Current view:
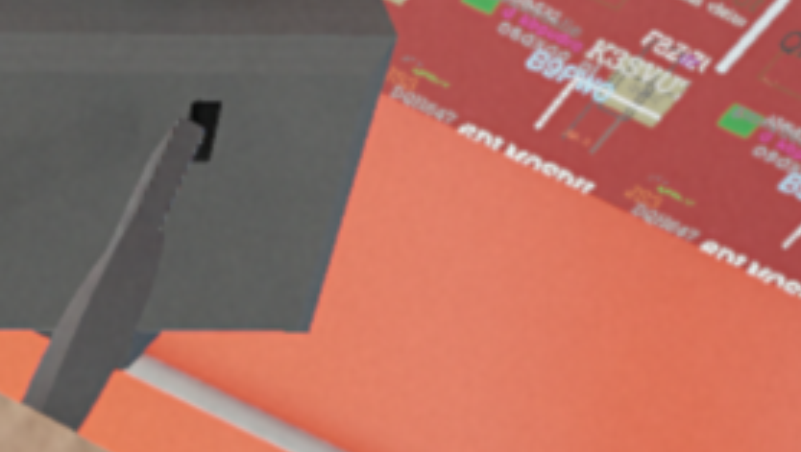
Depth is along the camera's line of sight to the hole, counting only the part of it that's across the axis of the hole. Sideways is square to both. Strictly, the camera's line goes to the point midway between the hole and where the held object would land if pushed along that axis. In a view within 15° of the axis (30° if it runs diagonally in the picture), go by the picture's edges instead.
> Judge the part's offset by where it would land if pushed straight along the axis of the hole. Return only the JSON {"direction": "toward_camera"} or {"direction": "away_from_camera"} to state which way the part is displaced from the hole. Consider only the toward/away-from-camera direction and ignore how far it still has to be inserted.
{"direction": "toward_camera"}

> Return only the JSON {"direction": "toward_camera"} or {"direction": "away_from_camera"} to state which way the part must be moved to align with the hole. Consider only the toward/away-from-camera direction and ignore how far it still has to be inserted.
{"direction": "away_from_camera"}

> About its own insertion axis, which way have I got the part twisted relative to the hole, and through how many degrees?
Clockwise, through 17 degrees.

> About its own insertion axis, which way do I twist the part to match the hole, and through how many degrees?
Counterclockwise, through 17 degrees.

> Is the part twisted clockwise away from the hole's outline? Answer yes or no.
Yes

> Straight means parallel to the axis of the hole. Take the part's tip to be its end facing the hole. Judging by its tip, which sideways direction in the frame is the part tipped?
Right

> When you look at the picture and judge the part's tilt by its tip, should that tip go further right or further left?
The tip should go further left.

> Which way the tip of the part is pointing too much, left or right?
It points too much to the right.

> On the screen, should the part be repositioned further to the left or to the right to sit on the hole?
It should be repositioned further to the right.

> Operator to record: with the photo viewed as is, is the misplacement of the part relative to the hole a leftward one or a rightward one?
Leftward

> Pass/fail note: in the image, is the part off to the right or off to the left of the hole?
Off to the left

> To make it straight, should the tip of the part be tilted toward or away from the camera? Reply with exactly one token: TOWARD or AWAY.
AWAY

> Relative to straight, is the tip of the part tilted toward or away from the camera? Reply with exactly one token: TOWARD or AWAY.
TOWARD
